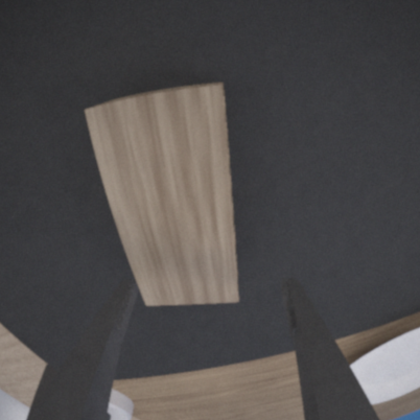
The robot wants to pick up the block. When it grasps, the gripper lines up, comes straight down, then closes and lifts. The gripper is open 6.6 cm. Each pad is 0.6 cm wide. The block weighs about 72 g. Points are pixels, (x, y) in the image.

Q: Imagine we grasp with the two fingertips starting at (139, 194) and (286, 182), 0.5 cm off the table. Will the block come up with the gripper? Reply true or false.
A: false
